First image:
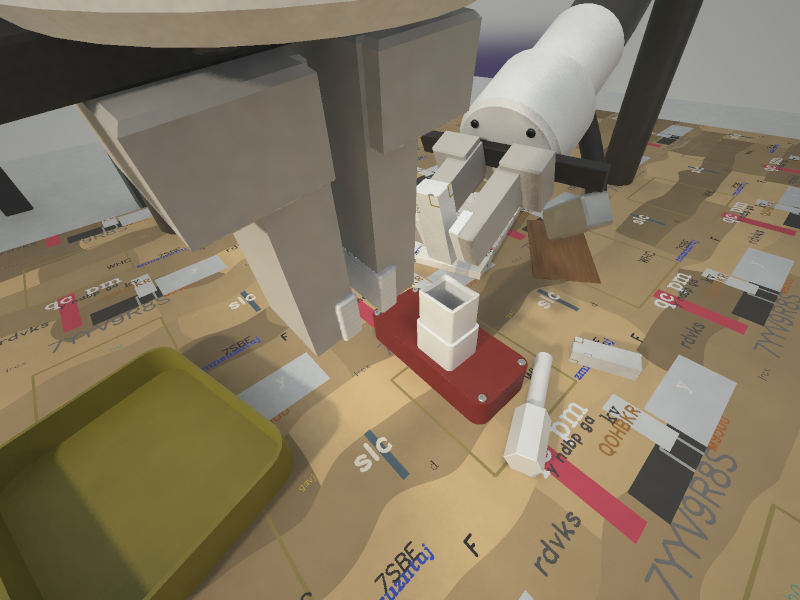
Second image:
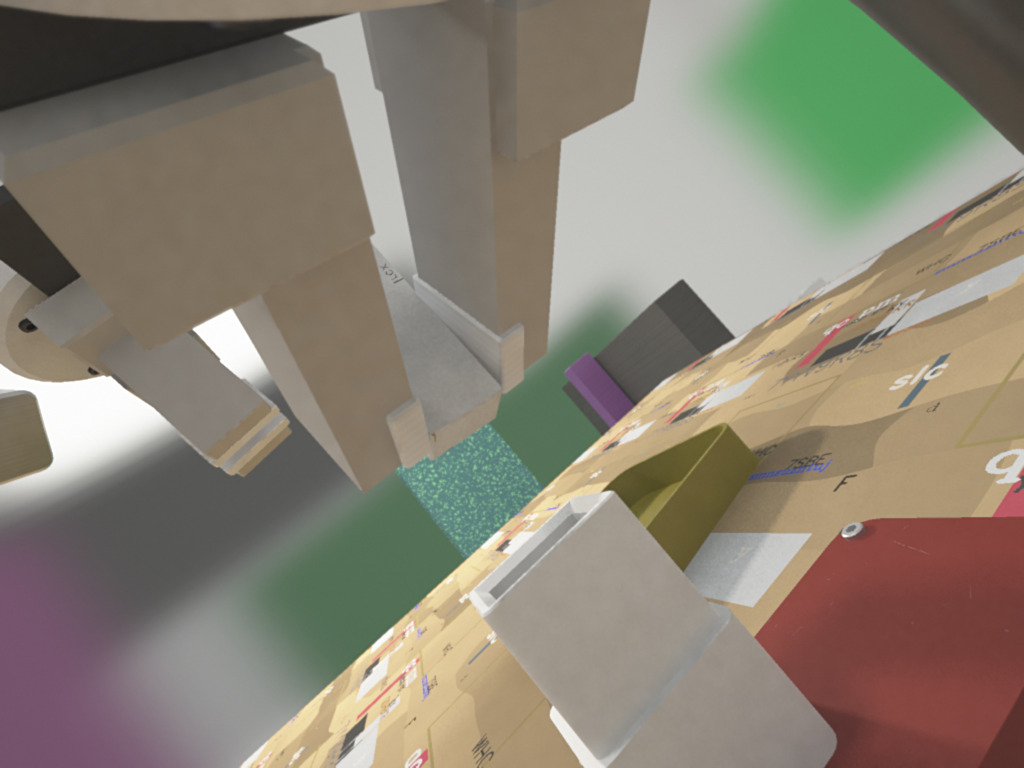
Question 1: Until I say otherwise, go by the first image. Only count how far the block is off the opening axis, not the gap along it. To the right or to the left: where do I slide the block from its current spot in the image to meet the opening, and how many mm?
To the right, 2.7 mm

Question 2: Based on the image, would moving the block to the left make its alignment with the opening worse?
Yes

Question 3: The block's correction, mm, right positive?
2.7 mm

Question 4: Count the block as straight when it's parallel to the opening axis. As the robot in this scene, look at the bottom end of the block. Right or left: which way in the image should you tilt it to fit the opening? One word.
left

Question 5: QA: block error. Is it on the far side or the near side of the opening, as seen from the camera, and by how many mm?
Far side, 3.4 mm

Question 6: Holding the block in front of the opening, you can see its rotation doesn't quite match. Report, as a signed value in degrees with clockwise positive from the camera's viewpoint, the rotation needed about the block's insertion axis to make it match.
+8 degrees

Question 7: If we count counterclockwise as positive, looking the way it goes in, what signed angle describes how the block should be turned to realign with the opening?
-8°

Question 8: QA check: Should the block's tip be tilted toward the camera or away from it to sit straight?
The tip should be tilted 9° toward the camera.

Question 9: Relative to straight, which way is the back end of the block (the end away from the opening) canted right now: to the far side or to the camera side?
Camera side
